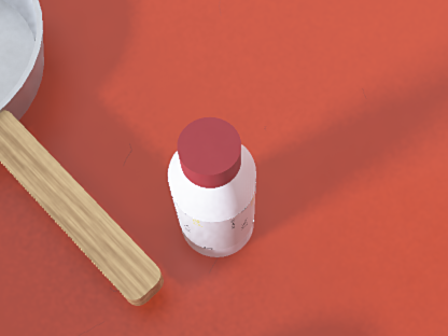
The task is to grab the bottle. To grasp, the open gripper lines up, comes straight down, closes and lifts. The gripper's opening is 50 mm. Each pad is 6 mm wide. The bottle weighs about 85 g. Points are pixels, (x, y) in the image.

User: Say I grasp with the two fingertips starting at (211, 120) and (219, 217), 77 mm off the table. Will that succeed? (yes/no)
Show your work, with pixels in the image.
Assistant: Way in: clear.
The fingers overlap it by 24 mm from their tips.
Width at the pads: 34 mm
Once gripped, the pads press on it about 30° from head-on.
Weight: about 85 g
Center of mass: (214, 193), 2 mm horizontally from the middle of where it's gripped
The pads can hold that.
Answer: yes
